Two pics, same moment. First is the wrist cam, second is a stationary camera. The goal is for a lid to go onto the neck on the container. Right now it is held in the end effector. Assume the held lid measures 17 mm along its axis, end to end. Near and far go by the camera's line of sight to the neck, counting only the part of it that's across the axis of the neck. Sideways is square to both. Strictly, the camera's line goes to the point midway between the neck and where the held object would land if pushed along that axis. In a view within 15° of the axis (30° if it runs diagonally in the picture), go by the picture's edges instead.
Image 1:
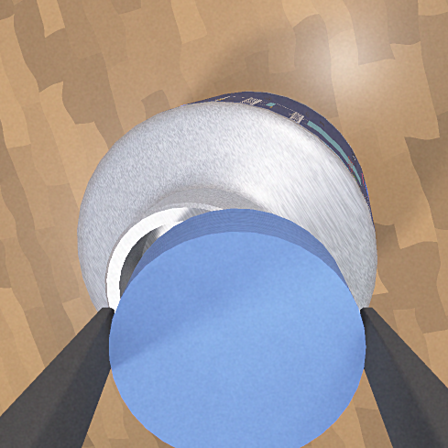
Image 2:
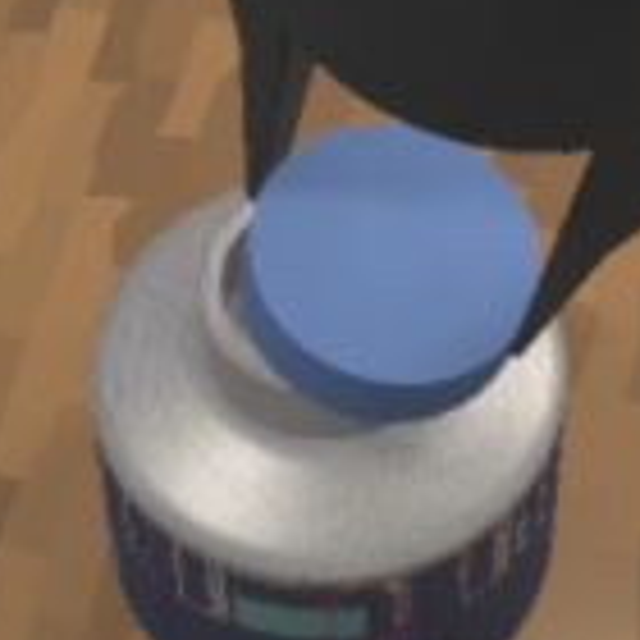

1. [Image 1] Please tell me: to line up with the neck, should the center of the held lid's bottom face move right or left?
Left
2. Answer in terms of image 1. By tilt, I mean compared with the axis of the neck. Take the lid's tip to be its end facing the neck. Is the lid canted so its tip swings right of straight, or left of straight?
Left
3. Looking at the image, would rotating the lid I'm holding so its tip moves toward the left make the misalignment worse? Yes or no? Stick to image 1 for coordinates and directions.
Yes
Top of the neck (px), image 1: [193, 296]
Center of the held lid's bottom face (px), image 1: [237, 315]
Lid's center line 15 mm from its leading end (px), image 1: [237, 349]
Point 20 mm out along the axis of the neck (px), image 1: [168, 335]
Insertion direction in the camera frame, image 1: [0.19, -0.22, 0.96]
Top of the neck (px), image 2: [326, 279]
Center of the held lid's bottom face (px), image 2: [381, 291]
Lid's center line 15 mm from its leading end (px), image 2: [394, 253]
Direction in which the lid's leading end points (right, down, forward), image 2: [-0.17, 0.59, 0.79]
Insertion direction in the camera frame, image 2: [-0.01, 0.68, 0.73]
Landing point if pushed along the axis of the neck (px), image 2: [381, 310]
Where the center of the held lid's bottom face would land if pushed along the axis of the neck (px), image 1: [241, 304]
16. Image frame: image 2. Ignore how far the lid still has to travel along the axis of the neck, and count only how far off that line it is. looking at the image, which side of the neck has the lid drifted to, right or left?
right
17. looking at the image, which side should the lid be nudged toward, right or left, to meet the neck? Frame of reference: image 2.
left
